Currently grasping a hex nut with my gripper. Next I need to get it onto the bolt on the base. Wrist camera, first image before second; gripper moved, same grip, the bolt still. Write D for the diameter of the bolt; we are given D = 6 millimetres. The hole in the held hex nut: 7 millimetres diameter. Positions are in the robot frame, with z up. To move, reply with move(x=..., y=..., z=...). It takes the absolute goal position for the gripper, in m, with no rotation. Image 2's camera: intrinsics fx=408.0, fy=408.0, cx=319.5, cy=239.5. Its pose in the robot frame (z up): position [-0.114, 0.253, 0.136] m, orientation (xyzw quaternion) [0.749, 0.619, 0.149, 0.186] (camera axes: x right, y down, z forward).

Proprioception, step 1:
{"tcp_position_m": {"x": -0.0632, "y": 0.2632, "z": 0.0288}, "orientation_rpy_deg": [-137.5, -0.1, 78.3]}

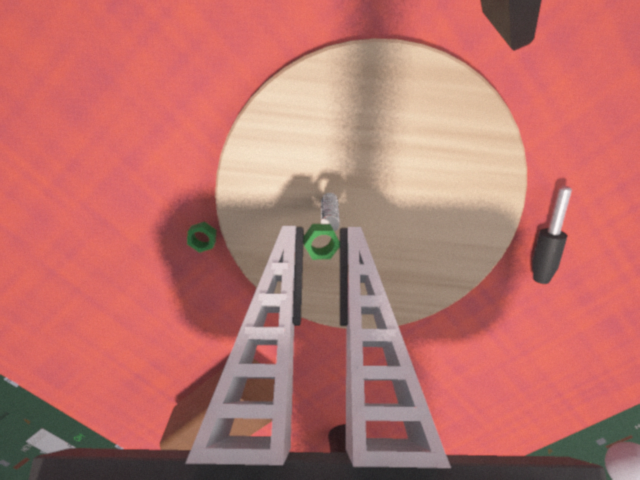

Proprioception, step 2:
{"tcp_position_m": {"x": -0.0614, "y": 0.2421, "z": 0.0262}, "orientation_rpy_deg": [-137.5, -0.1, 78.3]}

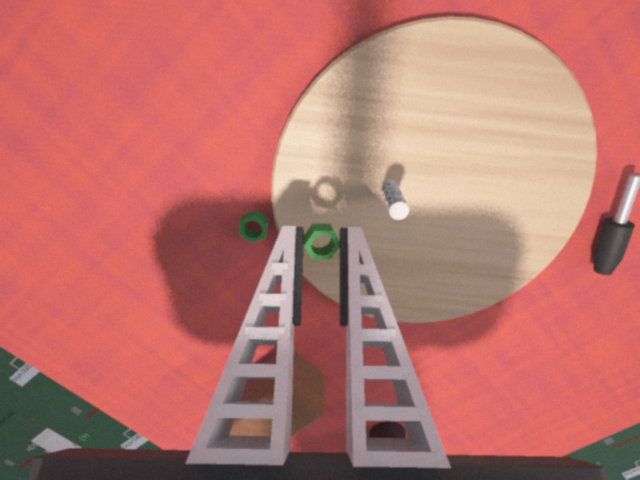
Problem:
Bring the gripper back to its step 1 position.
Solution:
move(x=-0.0632, y=0.2632, z=0.0288)
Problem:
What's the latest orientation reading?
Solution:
[-137.5, -0.1, 78.3]
